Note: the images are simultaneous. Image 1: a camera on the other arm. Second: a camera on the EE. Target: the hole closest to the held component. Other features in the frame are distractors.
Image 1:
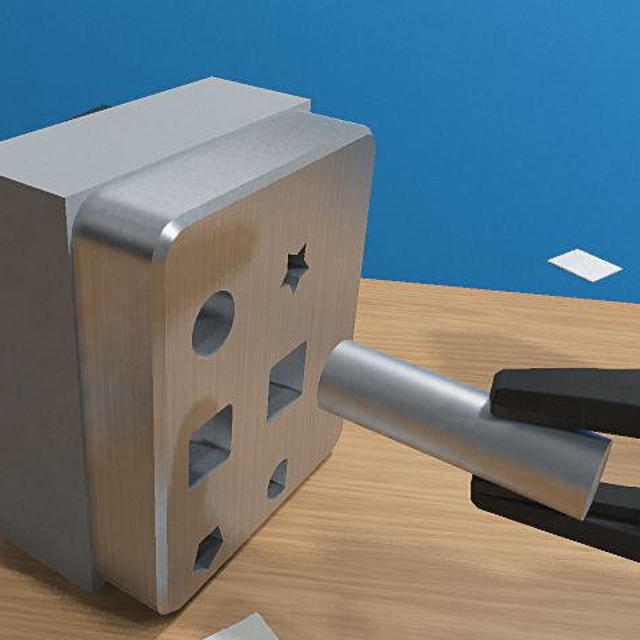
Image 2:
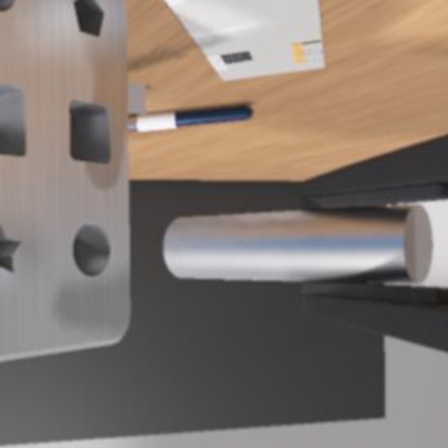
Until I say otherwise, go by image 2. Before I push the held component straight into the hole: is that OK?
Yes. It's lined up and straight, so slide it straight in.
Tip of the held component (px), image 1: (335, 374)
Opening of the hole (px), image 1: (214, 324)
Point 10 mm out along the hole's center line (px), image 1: (255, 341)
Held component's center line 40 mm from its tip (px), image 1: (549, 460)
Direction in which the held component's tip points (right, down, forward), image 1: [-0.83, -0.31, 0.46]
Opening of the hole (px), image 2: (92, 249)
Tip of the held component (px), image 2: (182, 247)
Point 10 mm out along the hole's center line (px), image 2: (121, 249)
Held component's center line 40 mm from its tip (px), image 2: (370, 244)
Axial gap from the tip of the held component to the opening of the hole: 28.1 mm
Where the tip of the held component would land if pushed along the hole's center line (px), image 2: (92, 248)
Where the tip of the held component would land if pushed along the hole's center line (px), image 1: (213, 326)
